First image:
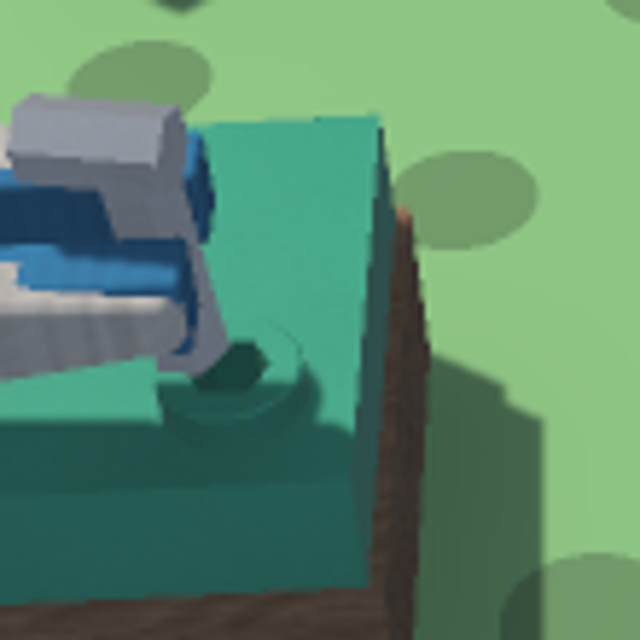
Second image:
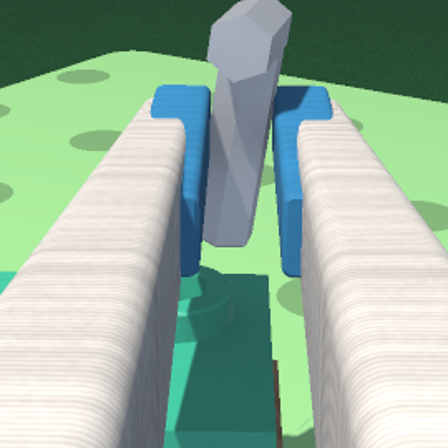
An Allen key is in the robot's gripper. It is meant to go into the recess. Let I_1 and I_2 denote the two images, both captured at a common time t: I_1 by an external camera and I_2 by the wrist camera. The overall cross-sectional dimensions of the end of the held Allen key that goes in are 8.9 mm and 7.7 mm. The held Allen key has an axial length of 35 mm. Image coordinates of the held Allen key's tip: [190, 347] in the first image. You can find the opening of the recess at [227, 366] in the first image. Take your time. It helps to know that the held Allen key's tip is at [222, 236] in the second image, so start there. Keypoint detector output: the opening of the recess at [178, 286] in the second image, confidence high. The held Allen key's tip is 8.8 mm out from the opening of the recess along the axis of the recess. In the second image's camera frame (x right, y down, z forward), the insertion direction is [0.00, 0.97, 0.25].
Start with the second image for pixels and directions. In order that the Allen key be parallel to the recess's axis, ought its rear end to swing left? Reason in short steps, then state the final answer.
Bottom at [222, 236]
30 mm back along its center line: [255, 33]
If it were straight, that would be at [222, 29]
The difference has a component of 32.9 px right
At about 7.47 px/mm, that's 32.9 / 7.47 = 4.4 mm
Its rear end leans asin(4.4 / 30) = 8° that way, so its bottom points left
Answer: yes
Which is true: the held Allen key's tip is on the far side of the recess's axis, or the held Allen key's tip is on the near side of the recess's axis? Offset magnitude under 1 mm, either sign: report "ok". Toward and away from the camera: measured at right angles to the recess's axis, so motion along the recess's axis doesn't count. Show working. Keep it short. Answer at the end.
The second image: bottom at [222, 236], recess at [178, 286]
The first image: bottom at [190, 347], recess at [227, 366]
Let g be the gap along the axis, d the offset away from the second image's camera, and s the offset to the right in the second image
s ≈ 6.3 mm
In the second image it looks 6.8 mm out along the axis: 0.89 g + 0.45 d - 0.01 s = 6.8
In the first image it looks -3.3 mm across the axis (right is positive): 0.98 d - 0.18 s = -3.3
Solving: g = 8.8 mm, d = -2.2 mm
Answer: near side
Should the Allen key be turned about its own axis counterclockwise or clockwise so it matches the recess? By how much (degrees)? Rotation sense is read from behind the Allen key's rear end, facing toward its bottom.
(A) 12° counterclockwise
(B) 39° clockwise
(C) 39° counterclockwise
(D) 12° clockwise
A
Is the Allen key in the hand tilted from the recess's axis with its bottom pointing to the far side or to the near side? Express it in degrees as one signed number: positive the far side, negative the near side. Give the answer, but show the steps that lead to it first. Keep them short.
If it were straight, the Allen key would be seen about 66° from end-on
It's seen about 64° from end-on
Its rear end leans 66 - 64 = 2° to the near side, so its bottom points to the far side
Answer: +2
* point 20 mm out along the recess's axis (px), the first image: [199, 223]
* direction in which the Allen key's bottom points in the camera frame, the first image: [0.10, 0.67, 0.74]
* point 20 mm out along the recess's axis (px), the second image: [176, 156]
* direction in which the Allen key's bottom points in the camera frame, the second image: [-0.15, 0.95, 0.27]
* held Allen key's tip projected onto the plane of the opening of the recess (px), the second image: [222, 293]
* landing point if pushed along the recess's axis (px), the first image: [203, 409]
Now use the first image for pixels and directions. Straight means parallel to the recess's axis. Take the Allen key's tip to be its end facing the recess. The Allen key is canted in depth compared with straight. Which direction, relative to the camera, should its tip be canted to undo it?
Toward the camera
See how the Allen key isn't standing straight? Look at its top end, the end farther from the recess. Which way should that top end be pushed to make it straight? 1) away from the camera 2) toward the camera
1
